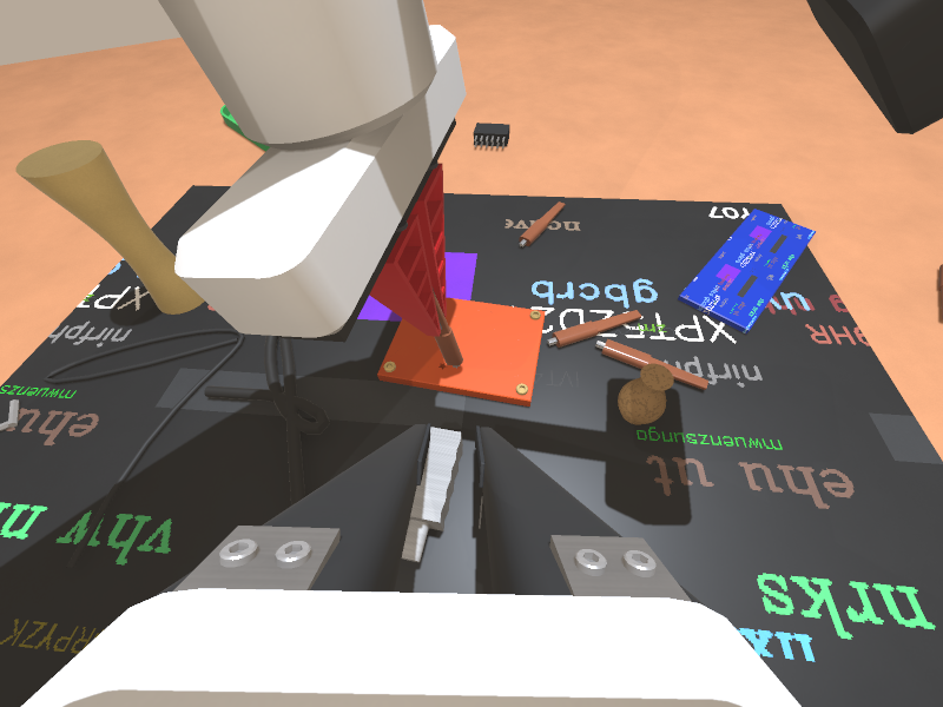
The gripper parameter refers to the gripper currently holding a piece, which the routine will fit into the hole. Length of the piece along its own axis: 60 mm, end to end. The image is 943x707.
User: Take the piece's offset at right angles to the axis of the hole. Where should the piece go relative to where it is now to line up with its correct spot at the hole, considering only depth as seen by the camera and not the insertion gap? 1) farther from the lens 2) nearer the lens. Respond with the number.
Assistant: 1

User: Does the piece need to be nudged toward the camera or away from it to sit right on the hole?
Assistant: Away from it

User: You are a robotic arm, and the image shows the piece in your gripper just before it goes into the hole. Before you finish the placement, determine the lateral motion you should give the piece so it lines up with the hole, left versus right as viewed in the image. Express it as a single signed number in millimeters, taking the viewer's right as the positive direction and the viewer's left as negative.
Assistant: -7 mm

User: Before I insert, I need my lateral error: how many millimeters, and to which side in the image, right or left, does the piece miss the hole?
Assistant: 7 mm, right

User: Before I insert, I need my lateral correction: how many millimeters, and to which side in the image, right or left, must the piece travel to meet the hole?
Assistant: 7 mm, left

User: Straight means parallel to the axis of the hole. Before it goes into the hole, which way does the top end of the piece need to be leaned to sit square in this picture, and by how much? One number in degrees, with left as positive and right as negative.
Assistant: -9°

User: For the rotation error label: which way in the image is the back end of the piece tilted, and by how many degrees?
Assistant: Left, 9°
